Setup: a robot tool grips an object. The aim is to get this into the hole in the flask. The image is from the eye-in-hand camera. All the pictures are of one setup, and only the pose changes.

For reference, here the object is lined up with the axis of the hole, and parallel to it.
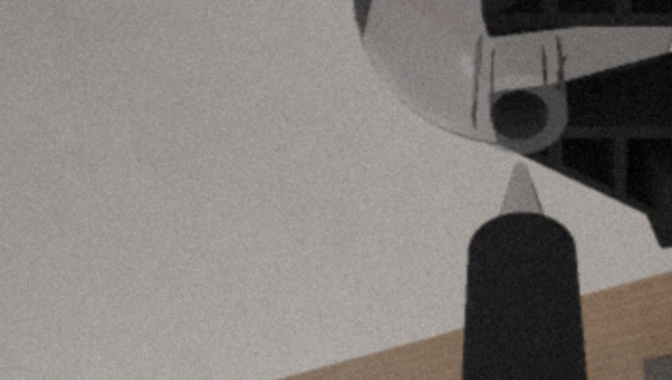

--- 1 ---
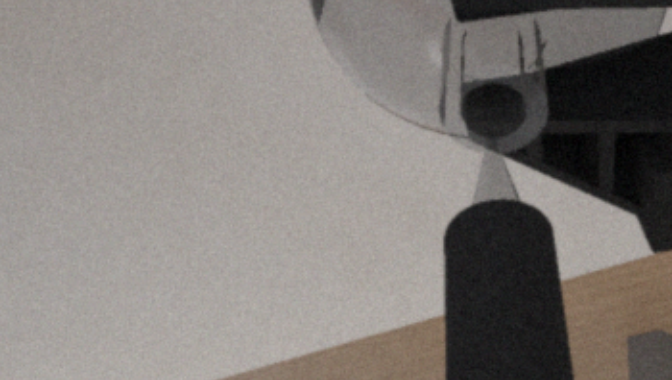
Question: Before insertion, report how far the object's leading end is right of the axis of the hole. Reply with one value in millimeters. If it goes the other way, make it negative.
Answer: 0
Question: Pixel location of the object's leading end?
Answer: [492, 147]

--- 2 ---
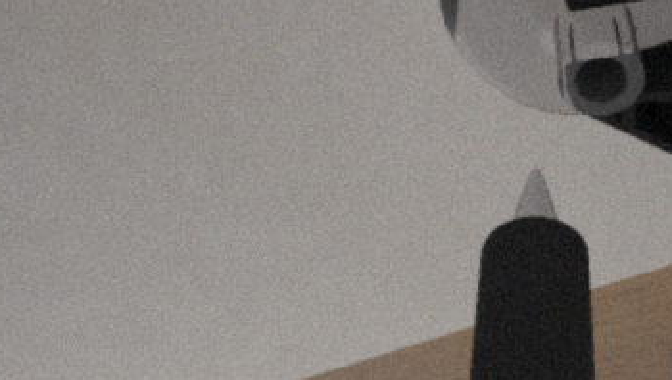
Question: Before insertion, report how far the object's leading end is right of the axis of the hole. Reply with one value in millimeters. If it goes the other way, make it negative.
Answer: -12
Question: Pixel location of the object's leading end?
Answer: [536, 173]

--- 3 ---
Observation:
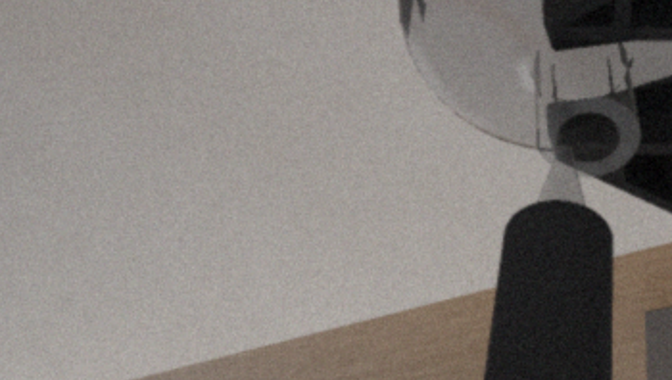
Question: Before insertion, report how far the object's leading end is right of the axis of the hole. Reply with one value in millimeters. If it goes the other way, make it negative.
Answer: -3
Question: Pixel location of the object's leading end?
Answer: [565, 149]

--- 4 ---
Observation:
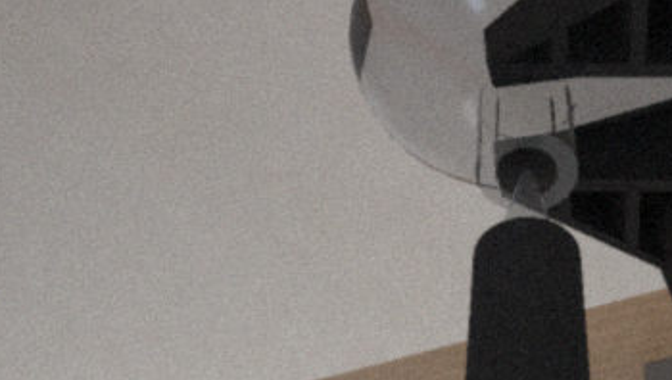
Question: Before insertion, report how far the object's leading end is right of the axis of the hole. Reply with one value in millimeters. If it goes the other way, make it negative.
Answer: 0
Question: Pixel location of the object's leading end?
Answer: [526, 174]

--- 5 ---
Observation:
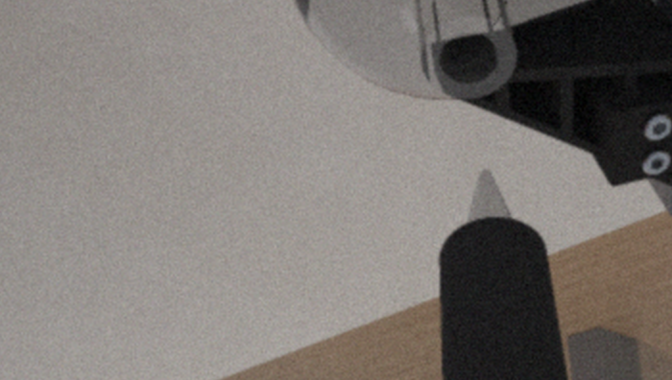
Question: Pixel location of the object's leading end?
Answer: [485, 173]

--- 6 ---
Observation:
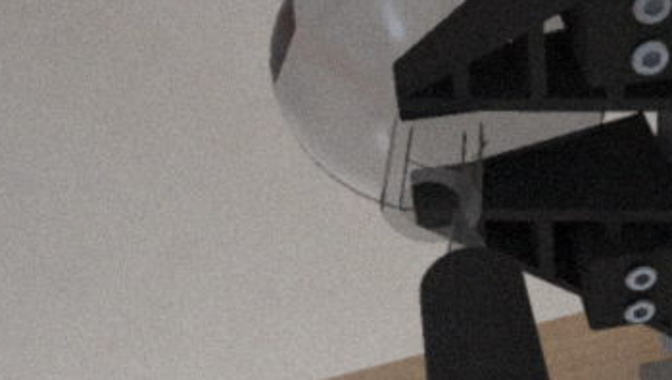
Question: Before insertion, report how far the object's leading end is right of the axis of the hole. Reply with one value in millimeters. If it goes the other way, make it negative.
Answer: 4
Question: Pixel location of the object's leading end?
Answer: [460, 215]

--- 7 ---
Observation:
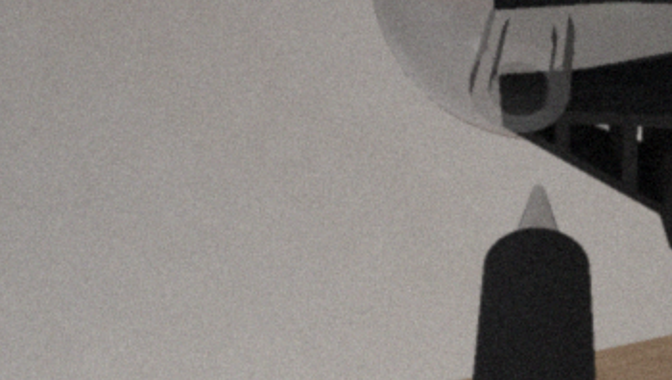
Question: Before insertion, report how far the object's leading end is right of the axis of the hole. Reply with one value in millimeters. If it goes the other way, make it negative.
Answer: 5
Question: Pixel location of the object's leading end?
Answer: [538, 189]
